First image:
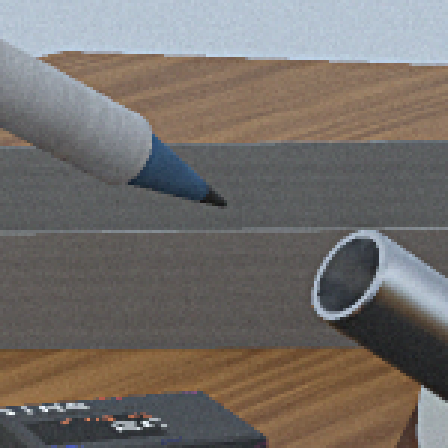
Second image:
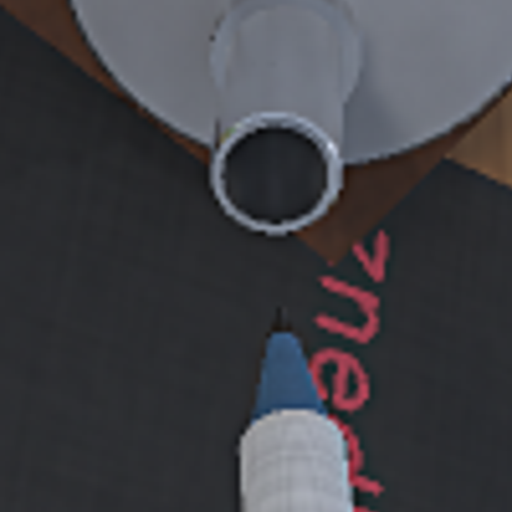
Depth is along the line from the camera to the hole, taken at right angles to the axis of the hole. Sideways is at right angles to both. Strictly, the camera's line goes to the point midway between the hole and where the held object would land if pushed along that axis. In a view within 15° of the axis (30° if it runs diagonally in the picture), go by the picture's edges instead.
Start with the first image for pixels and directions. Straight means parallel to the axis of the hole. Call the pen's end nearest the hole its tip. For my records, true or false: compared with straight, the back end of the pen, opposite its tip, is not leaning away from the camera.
True
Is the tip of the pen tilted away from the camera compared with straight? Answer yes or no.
yes
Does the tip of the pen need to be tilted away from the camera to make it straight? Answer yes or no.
no
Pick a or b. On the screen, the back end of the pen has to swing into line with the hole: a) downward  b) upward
b
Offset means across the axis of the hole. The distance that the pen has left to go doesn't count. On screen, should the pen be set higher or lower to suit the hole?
higher
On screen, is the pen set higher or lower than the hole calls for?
lower
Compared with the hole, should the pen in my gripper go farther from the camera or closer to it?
It should go farther from the camera.
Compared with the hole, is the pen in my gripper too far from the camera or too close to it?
It's too close to the camera.
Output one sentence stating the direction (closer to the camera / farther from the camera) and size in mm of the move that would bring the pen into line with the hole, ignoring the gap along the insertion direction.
Move it 4 mm farther from the camera.
